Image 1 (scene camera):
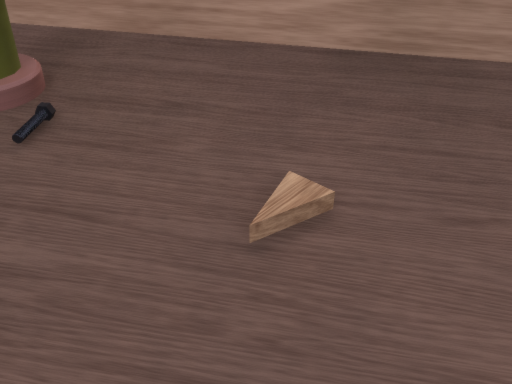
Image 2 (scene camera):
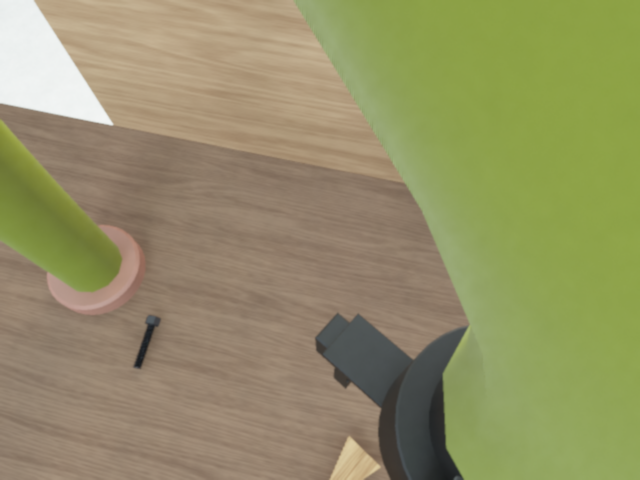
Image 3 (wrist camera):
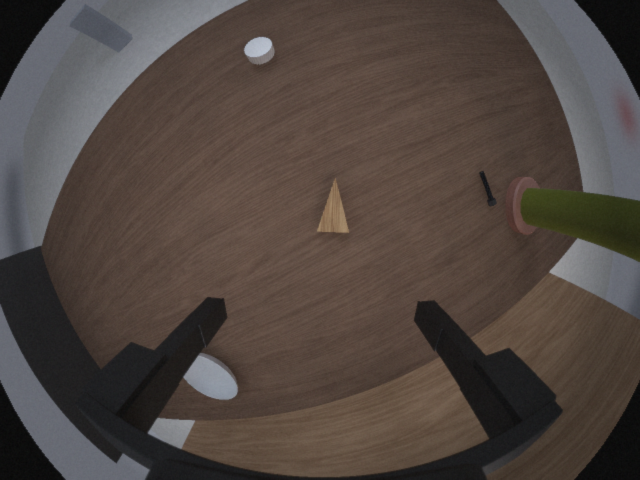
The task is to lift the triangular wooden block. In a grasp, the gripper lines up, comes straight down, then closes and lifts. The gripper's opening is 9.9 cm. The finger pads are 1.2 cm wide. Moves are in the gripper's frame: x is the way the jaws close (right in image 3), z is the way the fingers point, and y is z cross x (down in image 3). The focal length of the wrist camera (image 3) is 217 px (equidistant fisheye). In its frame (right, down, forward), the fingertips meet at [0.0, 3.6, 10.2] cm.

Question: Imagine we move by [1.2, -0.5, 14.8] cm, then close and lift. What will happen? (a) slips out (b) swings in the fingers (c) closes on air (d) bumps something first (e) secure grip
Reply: c
